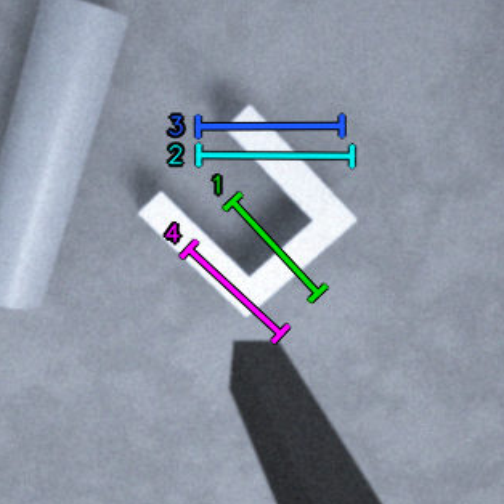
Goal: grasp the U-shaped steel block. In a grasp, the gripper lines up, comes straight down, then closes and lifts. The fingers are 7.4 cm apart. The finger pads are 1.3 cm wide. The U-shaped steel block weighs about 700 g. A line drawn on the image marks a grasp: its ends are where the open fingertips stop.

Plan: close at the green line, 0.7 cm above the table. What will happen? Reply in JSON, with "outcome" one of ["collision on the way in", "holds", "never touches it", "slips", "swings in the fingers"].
{"outcome": "holds"}
